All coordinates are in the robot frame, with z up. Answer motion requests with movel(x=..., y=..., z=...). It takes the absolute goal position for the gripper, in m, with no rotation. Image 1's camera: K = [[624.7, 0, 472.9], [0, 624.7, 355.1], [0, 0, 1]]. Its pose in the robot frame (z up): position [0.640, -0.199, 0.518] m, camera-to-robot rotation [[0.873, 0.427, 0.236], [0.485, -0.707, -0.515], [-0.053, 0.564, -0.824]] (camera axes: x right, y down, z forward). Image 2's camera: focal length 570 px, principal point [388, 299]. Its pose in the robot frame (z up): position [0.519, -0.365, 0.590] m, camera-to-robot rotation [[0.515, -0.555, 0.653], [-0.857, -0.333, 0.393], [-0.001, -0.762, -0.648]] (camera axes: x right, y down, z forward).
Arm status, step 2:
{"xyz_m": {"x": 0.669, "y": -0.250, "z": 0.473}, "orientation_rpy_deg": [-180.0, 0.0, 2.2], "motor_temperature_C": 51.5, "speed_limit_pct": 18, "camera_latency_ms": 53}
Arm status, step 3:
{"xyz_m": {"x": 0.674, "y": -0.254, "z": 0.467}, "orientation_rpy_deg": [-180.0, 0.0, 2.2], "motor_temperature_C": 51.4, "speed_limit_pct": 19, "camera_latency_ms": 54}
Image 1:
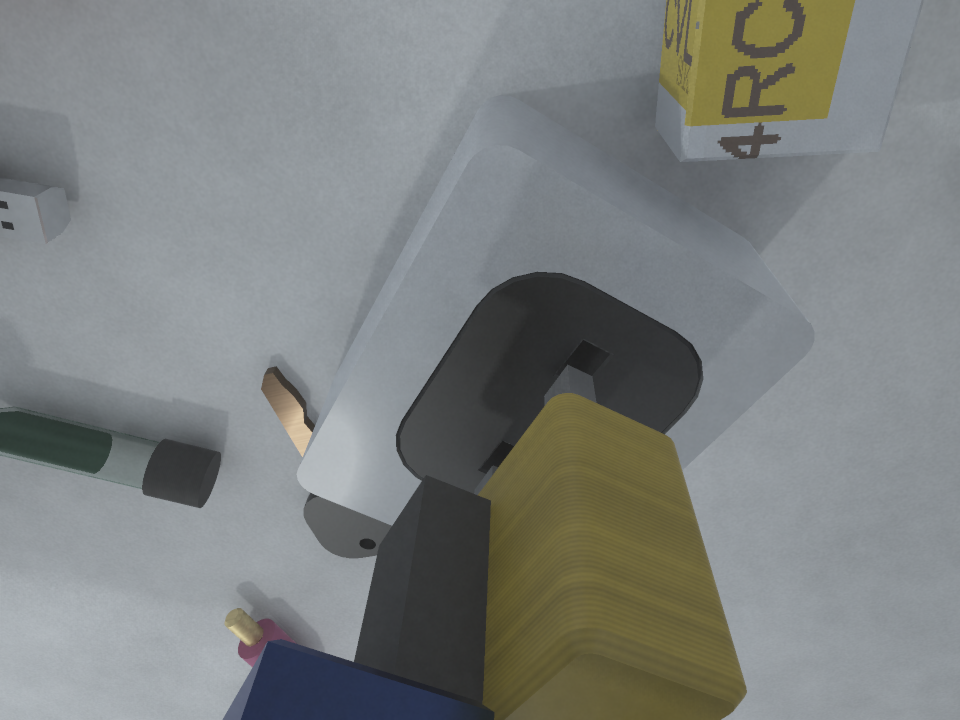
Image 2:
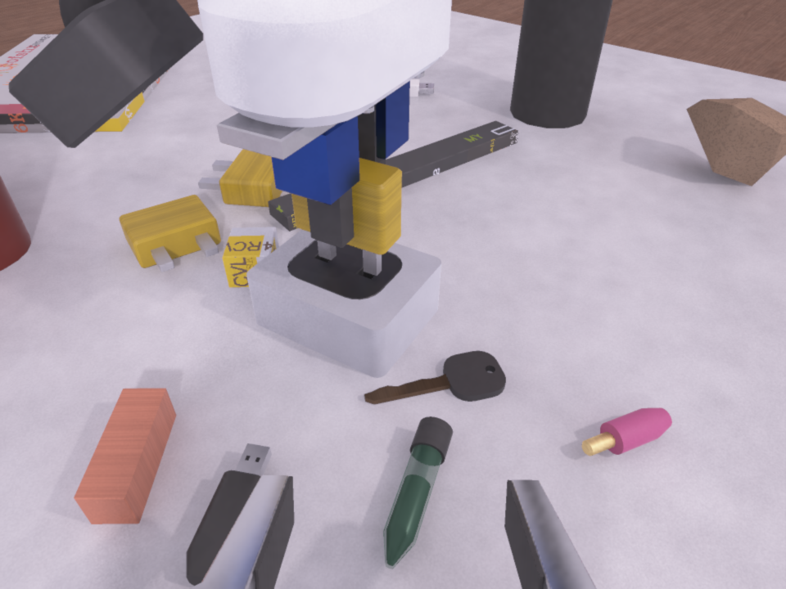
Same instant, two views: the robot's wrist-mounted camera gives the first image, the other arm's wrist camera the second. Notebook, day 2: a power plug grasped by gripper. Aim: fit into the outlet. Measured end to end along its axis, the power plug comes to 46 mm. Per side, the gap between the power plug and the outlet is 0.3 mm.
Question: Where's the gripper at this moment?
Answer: {"x": 0.674, "y": -0.254, "z": 0.467}
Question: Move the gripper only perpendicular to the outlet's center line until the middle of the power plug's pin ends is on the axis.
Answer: movel(x=0.674, y=-0.251, z=0.467)
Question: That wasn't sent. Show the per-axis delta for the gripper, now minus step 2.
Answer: {"x": 0.005, "y": -0.004, "z": -0.006}
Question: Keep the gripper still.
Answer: movel(x=0.674, y=-0.254, z=0.467)
